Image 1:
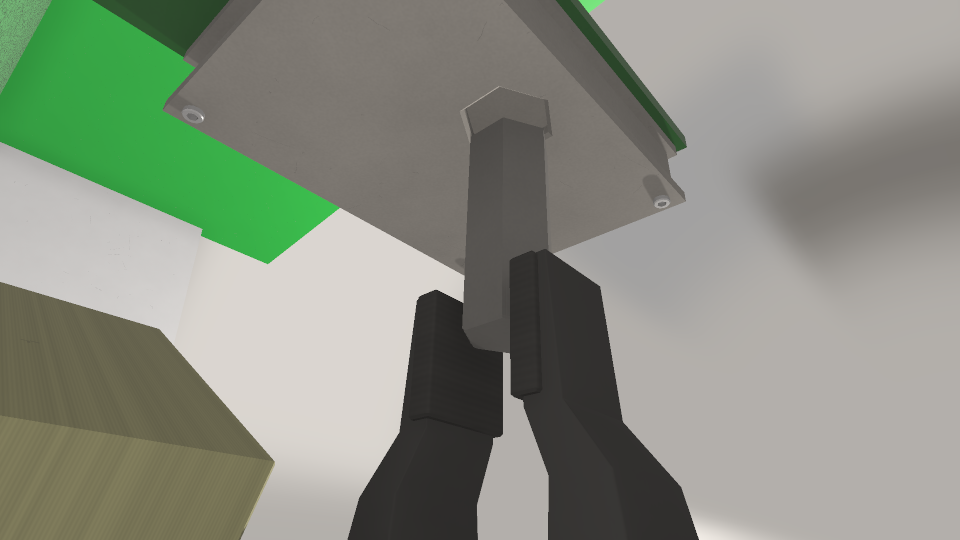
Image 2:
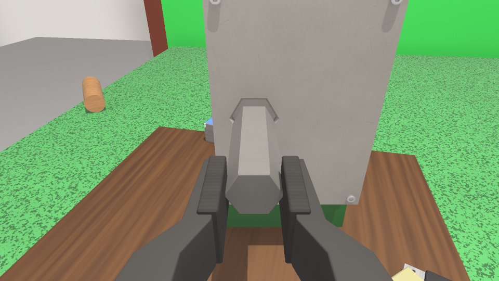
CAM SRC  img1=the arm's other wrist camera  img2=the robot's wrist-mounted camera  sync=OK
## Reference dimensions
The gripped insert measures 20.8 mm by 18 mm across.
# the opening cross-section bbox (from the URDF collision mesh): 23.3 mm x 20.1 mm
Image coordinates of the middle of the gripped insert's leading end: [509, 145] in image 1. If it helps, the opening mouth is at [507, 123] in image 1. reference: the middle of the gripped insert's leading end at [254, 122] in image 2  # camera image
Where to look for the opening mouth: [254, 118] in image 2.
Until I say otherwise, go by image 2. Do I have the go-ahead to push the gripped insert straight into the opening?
No. Move the gripped insert 1.0 mm to the far side. Then guide it straight in.
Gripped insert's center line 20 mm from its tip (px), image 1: [509, 210]
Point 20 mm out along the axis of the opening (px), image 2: [254, 138]
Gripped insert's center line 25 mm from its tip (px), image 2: [254, 151]
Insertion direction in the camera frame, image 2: [0.00, -0.52, 0.86]
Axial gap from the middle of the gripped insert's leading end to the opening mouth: 6.6 mm
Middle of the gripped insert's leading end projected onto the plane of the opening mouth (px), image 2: [254, 116]
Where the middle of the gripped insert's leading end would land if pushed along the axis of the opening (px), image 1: [509, 126]
